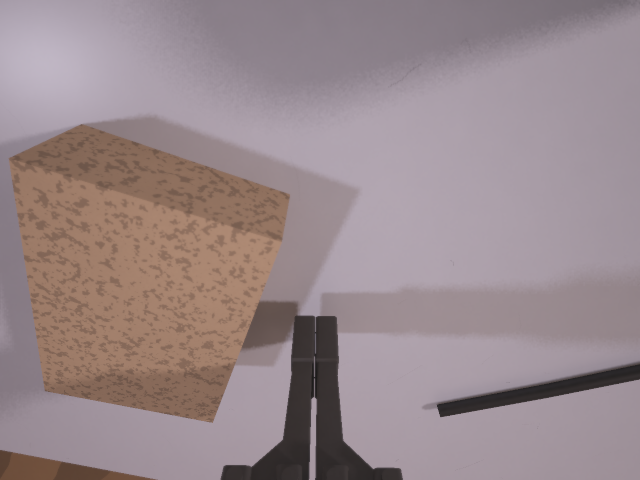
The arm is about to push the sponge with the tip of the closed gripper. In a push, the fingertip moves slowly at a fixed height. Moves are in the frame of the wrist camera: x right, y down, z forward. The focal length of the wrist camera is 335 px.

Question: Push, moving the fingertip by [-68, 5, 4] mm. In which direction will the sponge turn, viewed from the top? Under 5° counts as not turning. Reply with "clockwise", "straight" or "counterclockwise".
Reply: clockwise
